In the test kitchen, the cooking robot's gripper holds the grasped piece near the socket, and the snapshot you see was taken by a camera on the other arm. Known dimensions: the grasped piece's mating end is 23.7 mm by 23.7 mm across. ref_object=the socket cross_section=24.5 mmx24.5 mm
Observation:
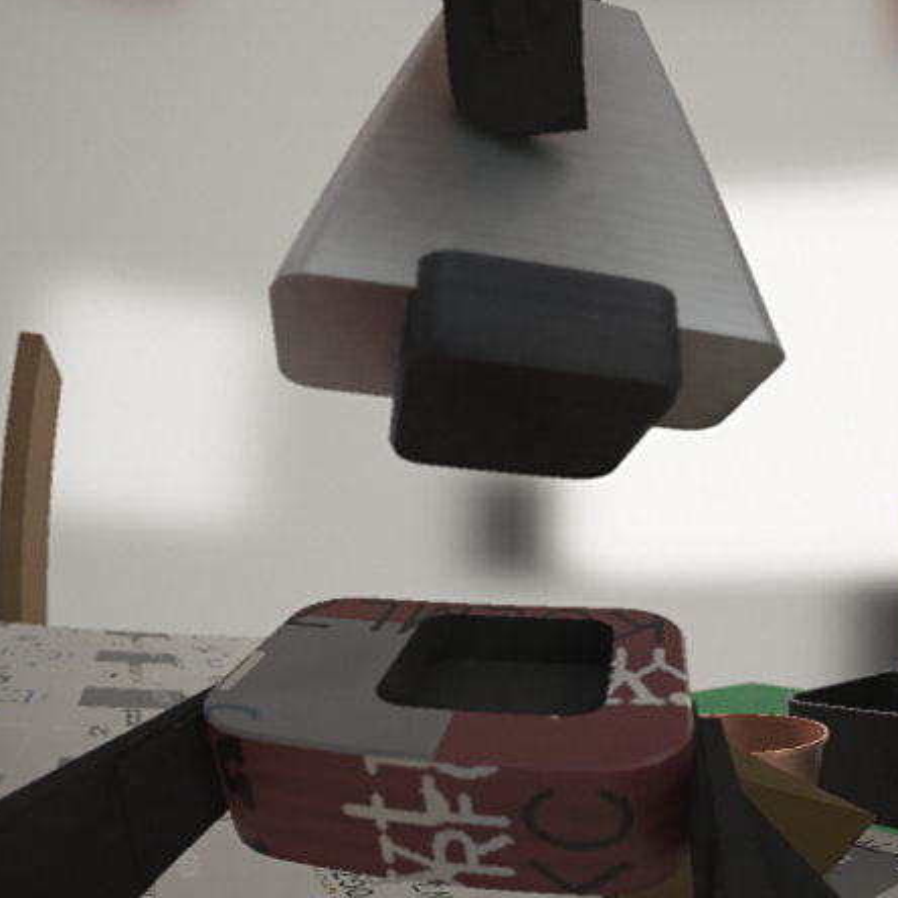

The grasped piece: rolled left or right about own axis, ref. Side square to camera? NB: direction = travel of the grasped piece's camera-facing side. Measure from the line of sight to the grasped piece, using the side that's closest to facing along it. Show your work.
Across its tip, its midline runs from (398, 414) to (641, 441)
Square to the camera, that would run from (399, 425) to (647, 431)
So it's rolled about 11° right
Answer: Right
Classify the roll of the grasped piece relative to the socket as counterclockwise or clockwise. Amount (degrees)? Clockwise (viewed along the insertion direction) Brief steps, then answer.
Across its tip, its midline runs from (398, 414) to (641, 441)
Matched to the socket, that would run from (404, 433) to (649, 422)
So it's rolled about 21° counterclockwise
Answer: Counterclockwise, 21 degrees
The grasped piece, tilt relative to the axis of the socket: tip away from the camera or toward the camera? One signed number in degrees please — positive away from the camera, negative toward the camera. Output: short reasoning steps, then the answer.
If it were straight, the grasped piece would be seen about 81° from end-on
It's seen about 115° from end-on
Its rear end leans 115 - 81 = 34° away from the camera, so its tip points toward the camera
Answer: -34
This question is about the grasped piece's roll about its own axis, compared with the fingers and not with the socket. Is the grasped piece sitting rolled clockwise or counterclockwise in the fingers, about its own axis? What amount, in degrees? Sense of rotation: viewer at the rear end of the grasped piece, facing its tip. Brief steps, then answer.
Across its tip, its midline runs from (398, 414) to (641, 441)
Square in the fingers, that would run from (404, 434) to (648, 421)
So it's rolled about 22° counterclockwise
Answer: Counterclockwise, 22 degrees
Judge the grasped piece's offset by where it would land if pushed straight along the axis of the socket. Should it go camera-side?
No.
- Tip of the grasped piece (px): (523, 428)
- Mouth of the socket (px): (502, 658)
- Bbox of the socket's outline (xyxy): [364, 612, 616, 717]
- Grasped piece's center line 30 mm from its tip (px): (533, 180)
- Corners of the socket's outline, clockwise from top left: (427, 612), (616, 619), (605, 717), (364, 702)
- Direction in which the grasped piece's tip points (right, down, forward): [0.04, 0.90, -0.44]
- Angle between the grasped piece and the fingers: 34 degrees
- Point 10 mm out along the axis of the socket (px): (498, 576)
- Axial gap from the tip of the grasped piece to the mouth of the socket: 28.0 mm
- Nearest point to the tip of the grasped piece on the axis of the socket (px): (492, 412)
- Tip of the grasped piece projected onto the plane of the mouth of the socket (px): (533, 705)
